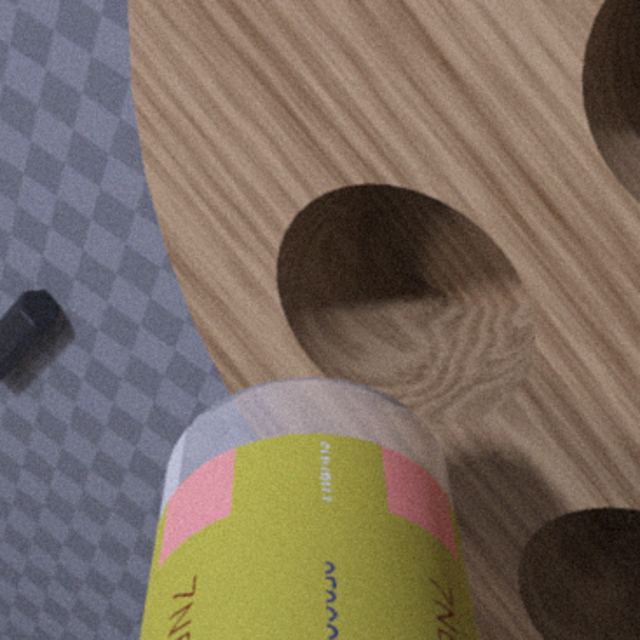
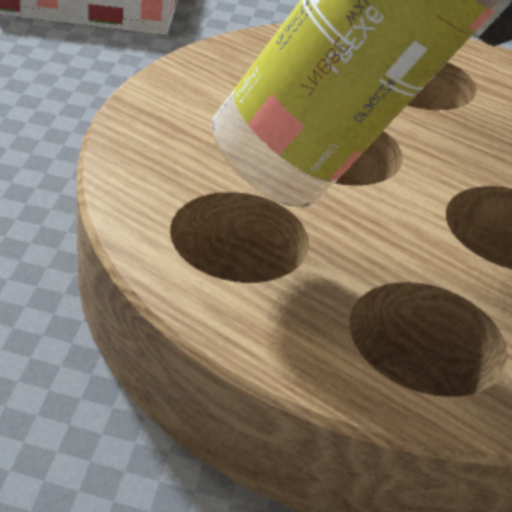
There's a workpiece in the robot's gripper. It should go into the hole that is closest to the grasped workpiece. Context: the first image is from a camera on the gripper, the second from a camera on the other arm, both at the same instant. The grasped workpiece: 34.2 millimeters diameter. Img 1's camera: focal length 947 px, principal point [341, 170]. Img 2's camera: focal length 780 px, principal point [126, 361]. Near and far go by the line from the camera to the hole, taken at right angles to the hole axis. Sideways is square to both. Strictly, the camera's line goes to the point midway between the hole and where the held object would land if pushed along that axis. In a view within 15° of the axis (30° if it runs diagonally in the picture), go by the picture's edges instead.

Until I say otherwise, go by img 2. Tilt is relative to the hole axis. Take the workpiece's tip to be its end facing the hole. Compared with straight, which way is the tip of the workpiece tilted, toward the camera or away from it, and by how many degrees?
Toward the camera, 9°

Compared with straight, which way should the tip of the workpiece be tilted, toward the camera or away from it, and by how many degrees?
Away from the camera, 9°

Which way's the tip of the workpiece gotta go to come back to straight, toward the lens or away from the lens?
Away

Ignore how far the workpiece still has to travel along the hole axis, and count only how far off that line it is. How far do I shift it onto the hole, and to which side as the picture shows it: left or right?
2.2 mm to the left

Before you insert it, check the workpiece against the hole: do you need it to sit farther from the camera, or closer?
Farther

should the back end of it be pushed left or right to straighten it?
left

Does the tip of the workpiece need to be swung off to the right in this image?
Yes.
